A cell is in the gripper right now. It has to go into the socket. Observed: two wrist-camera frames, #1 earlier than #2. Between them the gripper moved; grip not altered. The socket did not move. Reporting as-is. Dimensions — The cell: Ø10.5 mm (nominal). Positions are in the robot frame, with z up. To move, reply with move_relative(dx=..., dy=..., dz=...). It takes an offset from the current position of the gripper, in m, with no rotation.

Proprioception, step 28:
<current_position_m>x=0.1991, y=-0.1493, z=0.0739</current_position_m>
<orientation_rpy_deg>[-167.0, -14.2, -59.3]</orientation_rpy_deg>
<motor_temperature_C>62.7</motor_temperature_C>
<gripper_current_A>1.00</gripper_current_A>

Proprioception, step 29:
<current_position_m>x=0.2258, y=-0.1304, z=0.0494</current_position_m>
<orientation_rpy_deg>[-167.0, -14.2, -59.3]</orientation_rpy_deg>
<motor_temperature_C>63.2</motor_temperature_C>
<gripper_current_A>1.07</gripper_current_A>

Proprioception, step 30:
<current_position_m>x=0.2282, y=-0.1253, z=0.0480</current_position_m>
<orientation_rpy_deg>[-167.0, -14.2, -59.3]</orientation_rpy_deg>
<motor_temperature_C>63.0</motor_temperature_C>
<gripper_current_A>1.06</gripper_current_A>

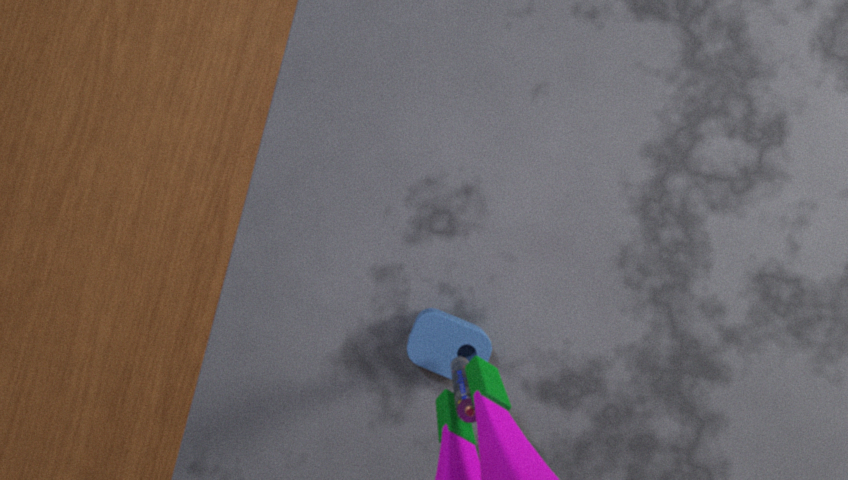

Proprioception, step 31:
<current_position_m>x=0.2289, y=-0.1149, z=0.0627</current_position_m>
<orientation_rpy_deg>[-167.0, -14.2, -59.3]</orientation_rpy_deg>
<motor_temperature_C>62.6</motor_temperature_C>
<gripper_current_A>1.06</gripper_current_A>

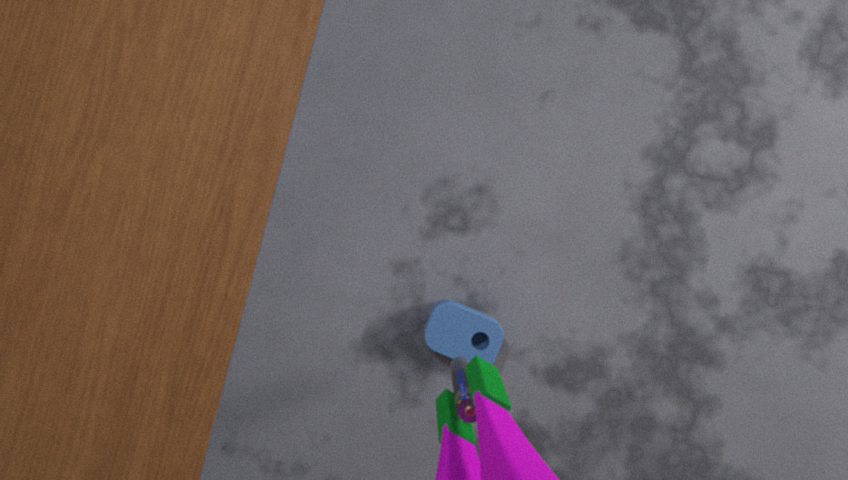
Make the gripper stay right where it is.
move_relative(dx=0.0000, dy=0.0000, dz=0.0000)
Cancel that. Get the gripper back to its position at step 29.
move_relative(dx=-0.0031, dy=-0.0155, dz=-0.0133)
